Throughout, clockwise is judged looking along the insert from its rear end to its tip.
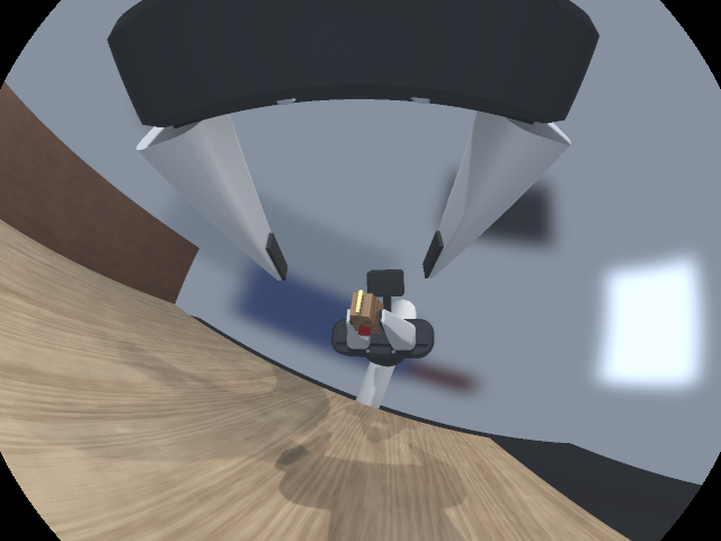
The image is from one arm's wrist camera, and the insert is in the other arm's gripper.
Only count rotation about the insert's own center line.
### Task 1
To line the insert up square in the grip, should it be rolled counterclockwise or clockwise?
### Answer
Clockwise

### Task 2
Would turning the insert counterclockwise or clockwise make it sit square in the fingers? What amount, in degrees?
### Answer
5.3° clockwise
